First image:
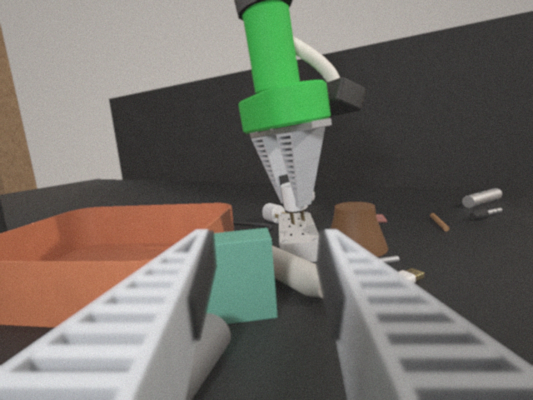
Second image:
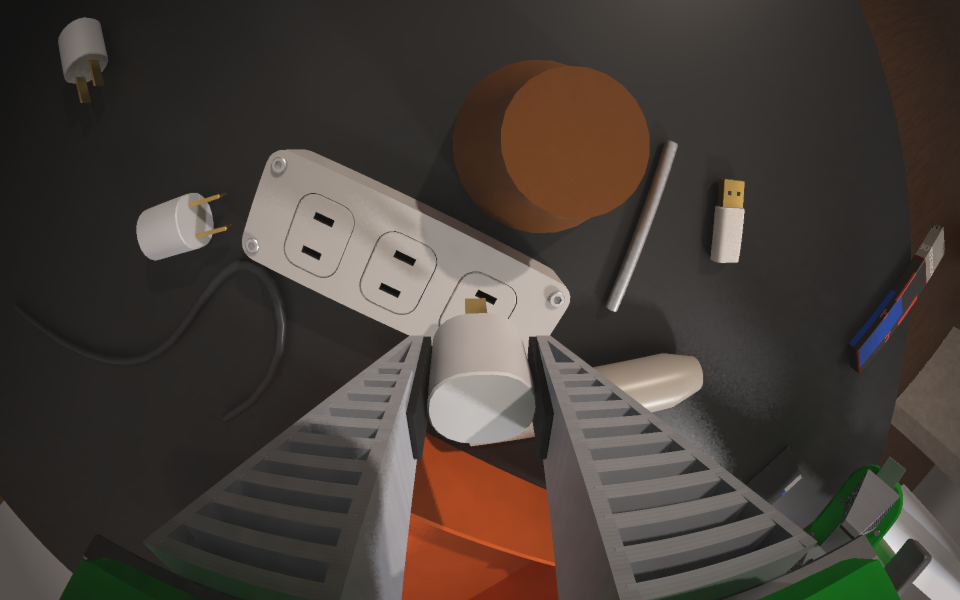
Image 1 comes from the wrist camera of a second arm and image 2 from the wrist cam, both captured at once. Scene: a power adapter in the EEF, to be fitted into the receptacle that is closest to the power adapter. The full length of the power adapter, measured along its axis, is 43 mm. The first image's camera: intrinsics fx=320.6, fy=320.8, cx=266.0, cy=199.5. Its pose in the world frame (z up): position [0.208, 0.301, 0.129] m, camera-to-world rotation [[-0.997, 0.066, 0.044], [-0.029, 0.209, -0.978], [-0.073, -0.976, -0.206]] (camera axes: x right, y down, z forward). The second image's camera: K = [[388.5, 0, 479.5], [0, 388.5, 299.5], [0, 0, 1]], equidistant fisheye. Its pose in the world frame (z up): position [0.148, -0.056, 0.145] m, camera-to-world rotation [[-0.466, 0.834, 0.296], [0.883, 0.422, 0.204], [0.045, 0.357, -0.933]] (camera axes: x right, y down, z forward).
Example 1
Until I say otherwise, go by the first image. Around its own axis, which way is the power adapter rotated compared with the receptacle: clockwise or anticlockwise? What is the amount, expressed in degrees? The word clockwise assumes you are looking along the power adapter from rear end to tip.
28° anticlockwise

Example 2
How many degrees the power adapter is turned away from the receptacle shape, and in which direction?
28° counterclockwise

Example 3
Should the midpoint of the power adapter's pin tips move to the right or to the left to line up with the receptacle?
left

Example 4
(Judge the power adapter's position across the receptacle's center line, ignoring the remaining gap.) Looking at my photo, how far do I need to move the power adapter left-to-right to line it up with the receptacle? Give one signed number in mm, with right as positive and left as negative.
-2 mm

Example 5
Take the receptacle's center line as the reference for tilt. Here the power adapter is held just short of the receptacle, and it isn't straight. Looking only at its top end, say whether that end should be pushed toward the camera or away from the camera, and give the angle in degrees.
Away from the camera, 4°

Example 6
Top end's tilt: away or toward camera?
toward

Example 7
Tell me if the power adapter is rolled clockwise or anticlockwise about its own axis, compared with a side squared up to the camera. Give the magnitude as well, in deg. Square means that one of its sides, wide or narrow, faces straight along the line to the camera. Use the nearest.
Unclear from this view: somewhere between 17° anticlockwise and 52° anticlockwise. A closer look or another angle would help.

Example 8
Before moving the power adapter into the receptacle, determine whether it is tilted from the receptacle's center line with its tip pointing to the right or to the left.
right

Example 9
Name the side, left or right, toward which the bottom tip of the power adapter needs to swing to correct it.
left

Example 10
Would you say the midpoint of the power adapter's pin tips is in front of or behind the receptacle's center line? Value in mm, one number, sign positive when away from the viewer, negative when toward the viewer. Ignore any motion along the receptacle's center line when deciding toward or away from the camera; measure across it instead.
3

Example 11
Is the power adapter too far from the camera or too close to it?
Too far from the camera, by 3 mm.

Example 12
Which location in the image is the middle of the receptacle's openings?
(296, 234)

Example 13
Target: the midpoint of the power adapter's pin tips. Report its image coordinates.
(298, 222)

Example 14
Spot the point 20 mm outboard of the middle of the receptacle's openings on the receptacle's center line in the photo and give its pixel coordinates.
(295, 216)

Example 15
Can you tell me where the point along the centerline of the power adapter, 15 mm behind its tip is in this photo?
(296, 209)

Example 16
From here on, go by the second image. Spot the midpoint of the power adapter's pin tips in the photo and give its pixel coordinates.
(475, 317)

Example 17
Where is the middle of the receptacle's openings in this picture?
(477, 312)

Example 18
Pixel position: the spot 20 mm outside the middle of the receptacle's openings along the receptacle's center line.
(480, 338)

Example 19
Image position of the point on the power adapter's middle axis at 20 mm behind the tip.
(477, 354)

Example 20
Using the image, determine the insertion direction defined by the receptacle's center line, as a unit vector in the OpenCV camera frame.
[-0.04, -0.36, 0.93]

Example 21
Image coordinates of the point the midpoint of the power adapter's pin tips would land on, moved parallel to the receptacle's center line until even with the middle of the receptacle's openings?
(473, 303)

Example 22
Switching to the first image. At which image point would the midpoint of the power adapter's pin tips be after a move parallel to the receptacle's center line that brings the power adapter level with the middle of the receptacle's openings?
(298, 233)
